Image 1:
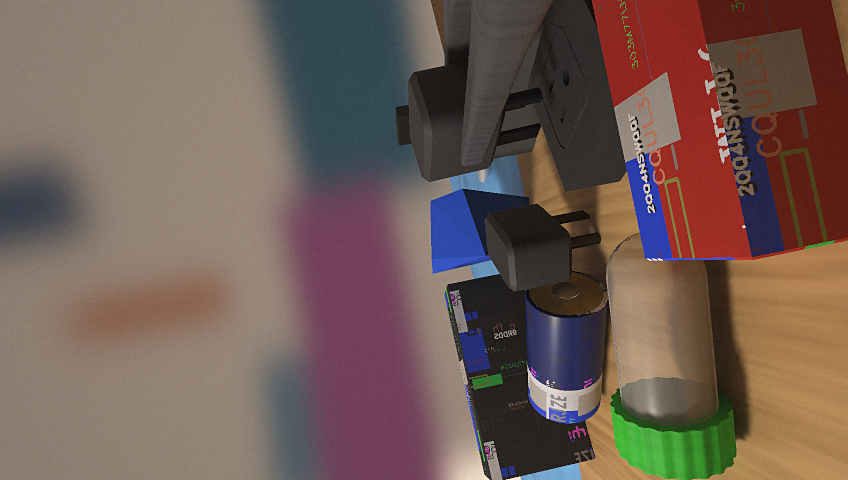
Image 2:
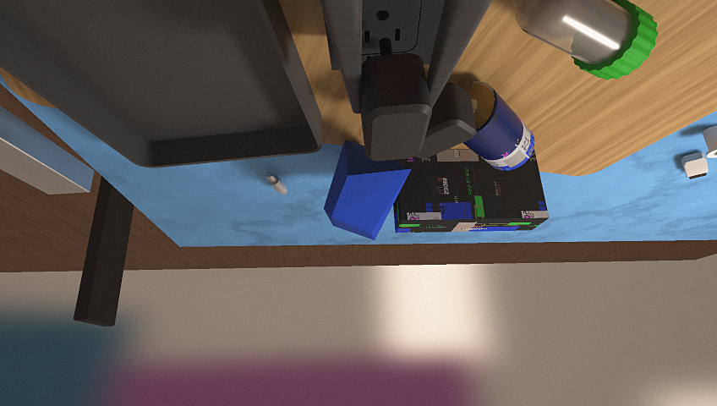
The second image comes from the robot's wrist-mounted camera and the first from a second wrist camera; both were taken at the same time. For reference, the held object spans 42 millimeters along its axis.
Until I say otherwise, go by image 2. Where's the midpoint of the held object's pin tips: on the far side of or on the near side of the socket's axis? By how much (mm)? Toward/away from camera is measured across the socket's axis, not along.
far side, 5.7 mm
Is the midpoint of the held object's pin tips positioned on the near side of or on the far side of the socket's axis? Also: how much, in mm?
far side, 5.7 mm
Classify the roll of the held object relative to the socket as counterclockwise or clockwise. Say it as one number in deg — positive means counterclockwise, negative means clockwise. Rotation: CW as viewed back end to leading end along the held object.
-2
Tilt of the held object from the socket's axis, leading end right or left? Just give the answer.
left
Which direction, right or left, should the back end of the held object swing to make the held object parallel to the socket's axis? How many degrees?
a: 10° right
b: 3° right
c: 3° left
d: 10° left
c
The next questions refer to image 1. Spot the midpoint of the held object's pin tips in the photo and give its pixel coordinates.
(536, 105)
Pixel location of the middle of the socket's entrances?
(561, 90)
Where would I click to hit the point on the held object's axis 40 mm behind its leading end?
(420, 131)
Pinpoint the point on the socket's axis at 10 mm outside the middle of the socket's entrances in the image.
(531, 95)
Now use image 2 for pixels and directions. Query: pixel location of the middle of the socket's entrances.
(382, 26)
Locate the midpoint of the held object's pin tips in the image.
(383, 51)
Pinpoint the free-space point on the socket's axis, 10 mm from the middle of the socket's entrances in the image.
(383, 46)
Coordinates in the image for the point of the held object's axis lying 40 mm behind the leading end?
(396, 135)
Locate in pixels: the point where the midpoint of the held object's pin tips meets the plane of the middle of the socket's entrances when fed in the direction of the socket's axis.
(382, 36)
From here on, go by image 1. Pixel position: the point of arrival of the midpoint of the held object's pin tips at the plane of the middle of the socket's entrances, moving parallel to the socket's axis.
(557, 101)
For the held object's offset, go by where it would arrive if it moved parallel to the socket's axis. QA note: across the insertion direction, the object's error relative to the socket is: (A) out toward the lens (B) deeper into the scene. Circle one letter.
B
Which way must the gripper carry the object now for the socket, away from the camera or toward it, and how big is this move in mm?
Toward the camera, 4.5 mm.
